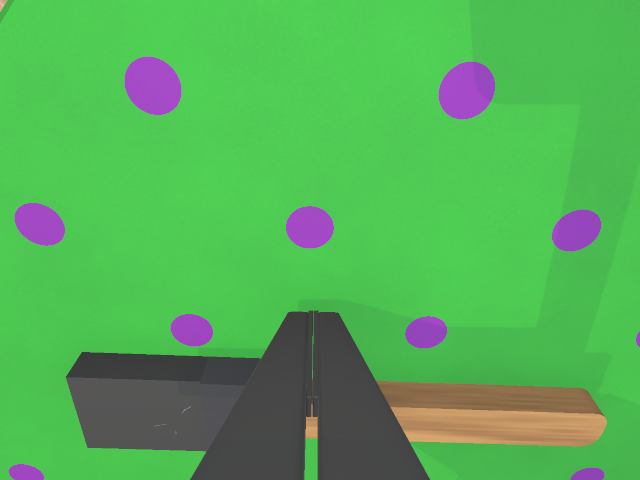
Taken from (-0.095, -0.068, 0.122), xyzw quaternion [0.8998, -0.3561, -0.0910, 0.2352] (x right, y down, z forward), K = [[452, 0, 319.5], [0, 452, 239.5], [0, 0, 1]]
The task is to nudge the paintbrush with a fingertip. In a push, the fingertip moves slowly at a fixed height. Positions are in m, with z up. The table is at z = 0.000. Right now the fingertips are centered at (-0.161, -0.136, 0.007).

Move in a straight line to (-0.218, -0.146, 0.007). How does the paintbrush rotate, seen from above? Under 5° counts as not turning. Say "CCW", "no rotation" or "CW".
CCW
